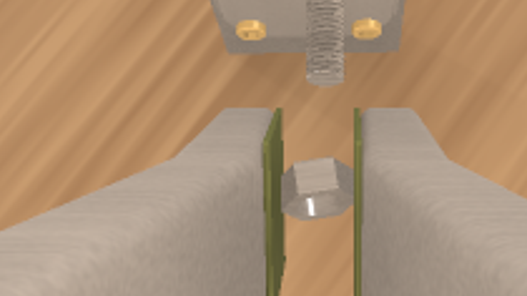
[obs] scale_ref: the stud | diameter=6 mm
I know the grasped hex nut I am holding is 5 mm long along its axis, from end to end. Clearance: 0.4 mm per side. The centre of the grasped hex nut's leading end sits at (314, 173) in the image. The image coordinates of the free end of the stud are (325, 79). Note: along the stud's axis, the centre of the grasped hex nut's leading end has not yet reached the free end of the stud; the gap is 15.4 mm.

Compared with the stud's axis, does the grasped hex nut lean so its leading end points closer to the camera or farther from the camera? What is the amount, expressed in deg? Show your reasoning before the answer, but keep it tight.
Leading end at (314, 173)
10 mm back along its center line: (325, 237)
If it were straight, that would be at (314, 241)
The difference has a component of 2.5 px closer to the camera
At about 1.42 px/mm, that's 2.5 / 1.42 = 1.8 mm
Its back end leans asin(1.8 / 10) = 10° that way, so its leading end points farther from the camera
So: Farther, 10°

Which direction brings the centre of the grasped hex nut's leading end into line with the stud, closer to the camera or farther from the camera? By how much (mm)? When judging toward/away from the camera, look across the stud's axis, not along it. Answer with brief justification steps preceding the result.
Leading end at (314, 173), stud at (325, 79)
Gap along the axis ≈ 15.4 mm
Pushed straight on, it lands at (314, 72)
Its miss has a component of 7.1 px closer to the camera
Scale that way ≈ 2.52 px/mm
Offset = 7.1 / 2.52 = 2.8 mm
So: Farther, 2.8 mm

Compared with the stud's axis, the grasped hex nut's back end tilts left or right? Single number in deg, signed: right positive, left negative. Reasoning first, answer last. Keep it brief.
Leading end at (314, 173)
10 mm back along its center line: (325, 237)
If it were straight, that would be at (314, 241)
The difference has a component of 10.7 px right
At about 7.16 px/mm, that's 10.7 / 7.16 = 1.5 mm
Its back end leans asin(1.5 / 10) = 9° that way, so its leading end points left
So: 9
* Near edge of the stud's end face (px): (325, 72)
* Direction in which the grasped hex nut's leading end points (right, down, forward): [-0.16, -0.90, 0.40]
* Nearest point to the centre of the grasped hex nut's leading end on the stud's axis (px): (325, 178)
